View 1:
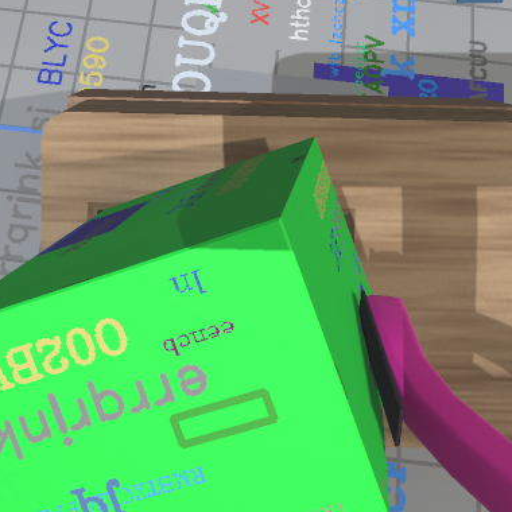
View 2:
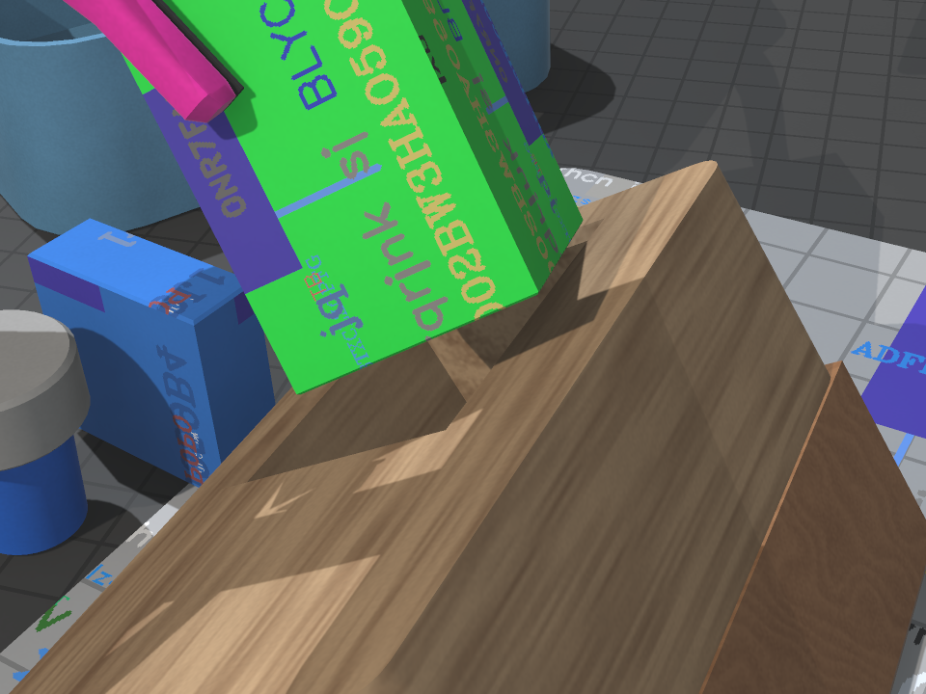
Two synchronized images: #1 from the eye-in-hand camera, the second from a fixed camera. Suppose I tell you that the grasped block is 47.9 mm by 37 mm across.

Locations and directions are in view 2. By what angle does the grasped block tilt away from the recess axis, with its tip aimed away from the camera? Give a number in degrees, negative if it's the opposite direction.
-8
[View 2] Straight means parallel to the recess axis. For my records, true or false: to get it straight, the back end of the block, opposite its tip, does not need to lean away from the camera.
True
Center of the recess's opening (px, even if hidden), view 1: [218, 311]
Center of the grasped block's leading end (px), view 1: [237, 254]
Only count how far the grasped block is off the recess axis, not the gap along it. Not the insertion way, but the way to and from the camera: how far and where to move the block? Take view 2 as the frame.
12.5 mm farther from the camera
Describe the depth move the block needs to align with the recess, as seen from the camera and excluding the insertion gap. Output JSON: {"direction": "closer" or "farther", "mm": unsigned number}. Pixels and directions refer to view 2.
{"direction": "farther", "mm": 12.5}
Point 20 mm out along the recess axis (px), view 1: [220, 341]
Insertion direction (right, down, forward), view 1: [0.00, -0.12, 0.99]
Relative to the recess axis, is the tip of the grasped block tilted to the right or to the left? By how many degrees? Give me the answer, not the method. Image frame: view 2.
Left, 6°
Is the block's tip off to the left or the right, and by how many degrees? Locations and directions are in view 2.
The left, 6°
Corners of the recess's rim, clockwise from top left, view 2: [398, 295], [590, 227], [441, 424], [232, 479]
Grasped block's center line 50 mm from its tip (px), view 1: [196, 328]
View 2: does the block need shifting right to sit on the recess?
no
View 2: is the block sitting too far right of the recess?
yes
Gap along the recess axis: 7.2 mm
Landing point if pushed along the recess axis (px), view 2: [477, 340]
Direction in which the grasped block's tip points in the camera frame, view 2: [0.43, 0.89, 0.18]
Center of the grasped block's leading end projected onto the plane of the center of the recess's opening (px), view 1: [236, 246]
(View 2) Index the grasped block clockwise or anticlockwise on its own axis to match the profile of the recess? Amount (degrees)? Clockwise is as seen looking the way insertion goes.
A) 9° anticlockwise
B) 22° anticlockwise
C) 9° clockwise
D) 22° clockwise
D
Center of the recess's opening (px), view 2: [416, 350]
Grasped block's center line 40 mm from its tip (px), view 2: [333, 54]
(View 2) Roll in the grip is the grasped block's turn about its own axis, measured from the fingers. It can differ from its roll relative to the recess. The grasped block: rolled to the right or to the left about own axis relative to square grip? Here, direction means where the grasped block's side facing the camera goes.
Right
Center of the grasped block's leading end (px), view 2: [452, 301]
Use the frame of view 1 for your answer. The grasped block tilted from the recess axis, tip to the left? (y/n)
No
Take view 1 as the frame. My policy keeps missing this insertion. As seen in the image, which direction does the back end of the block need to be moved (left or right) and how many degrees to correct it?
Right, 10 degrees
